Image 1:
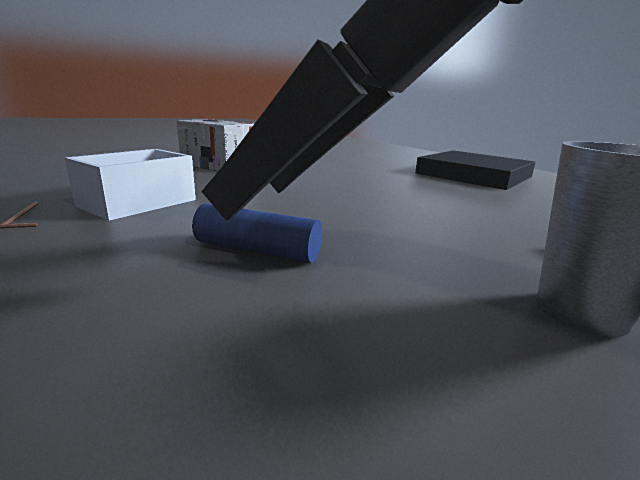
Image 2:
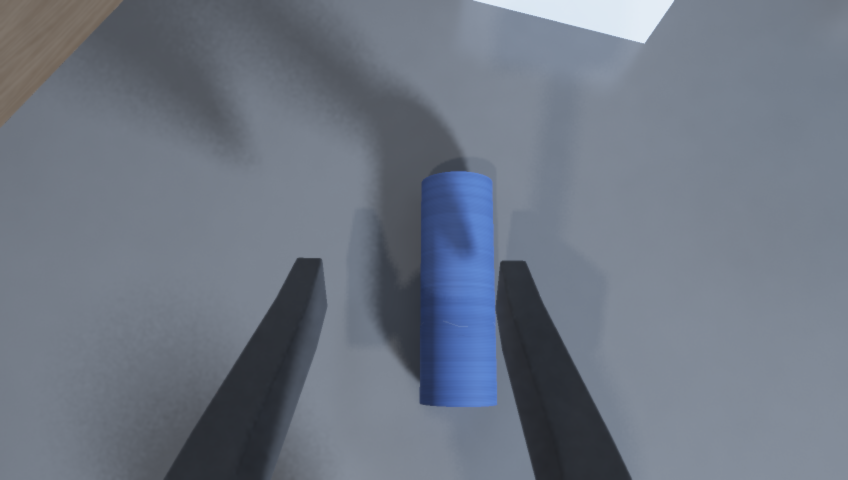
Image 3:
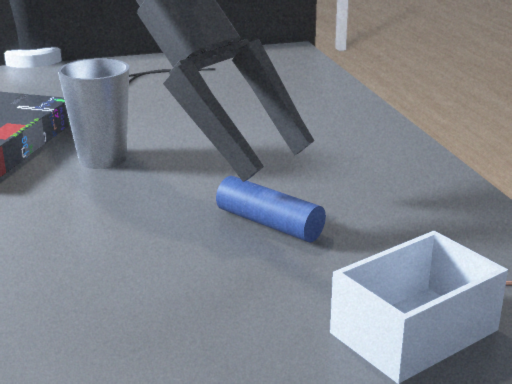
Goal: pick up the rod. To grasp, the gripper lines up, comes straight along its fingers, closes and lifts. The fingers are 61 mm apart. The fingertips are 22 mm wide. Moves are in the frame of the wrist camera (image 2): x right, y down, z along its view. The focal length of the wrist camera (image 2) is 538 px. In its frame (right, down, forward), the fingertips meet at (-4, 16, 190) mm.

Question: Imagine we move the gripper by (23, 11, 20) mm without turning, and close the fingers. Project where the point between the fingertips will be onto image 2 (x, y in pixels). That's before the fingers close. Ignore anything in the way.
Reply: (472, 308)

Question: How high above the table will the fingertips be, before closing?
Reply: 30 mm

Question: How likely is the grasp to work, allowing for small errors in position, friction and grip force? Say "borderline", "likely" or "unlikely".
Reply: borderline

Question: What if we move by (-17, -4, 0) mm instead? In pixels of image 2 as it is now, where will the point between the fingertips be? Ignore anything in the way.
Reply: (364, 272)

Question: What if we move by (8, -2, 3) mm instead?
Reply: (434, 278)

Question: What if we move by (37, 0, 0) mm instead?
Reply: (514, 285)
